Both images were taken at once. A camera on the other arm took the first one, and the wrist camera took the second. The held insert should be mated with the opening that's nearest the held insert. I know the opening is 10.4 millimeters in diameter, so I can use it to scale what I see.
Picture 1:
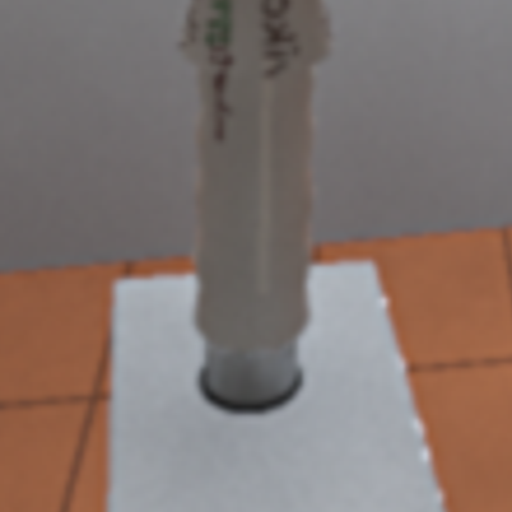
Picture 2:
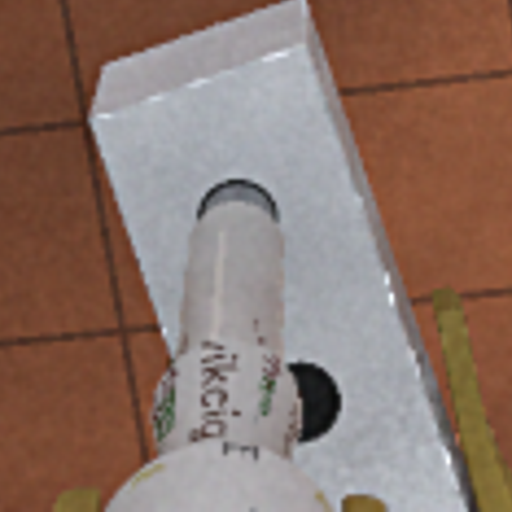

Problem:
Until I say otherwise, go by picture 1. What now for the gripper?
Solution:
It's lined up and straight, so guide it straight in.
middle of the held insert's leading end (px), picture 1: [251, 375]
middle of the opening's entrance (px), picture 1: [250, 378]
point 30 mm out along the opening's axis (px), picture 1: [256, 97]
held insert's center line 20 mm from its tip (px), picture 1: [254, 189]
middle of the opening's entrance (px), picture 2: [237, 220]
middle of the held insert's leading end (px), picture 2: [237, 219]
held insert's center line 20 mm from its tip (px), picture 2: [232, 318]
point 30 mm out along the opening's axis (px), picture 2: [229, 378]
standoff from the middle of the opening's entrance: 0.2 mm
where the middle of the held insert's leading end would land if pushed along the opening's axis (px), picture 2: [237, 218]
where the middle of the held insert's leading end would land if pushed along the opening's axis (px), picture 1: [251, 377]
